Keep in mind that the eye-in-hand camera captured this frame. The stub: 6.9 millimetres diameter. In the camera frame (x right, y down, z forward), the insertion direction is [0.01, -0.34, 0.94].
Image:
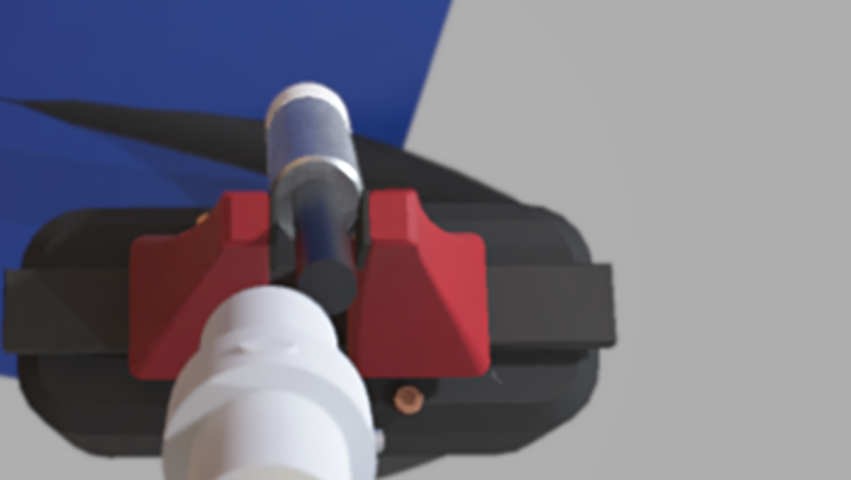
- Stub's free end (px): (327, 287)
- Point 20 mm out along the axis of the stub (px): (335, 354)
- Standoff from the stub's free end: 11.4 mm
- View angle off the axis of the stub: 20 degrees
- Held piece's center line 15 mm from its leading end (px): (268, 406)
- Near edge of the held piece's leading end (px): (263, 286)
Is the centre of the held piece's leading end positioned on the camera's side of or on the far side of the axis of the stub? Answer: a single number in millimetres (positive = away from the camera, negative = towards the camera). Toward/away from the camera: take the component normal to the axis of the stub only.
2.6
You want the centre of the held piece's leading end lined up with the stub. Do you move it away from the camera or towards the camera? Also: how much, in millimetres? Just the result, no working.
2.6 mm towards
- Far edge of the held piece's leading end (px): (273, 411)
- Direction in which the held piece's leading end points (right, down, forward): [0.02, -0.33, 0.94]
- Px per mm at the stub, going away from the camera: 8.1
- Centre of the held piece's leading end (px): (268, 349)
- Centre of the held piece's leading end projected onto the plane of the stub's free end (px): (267, 312)
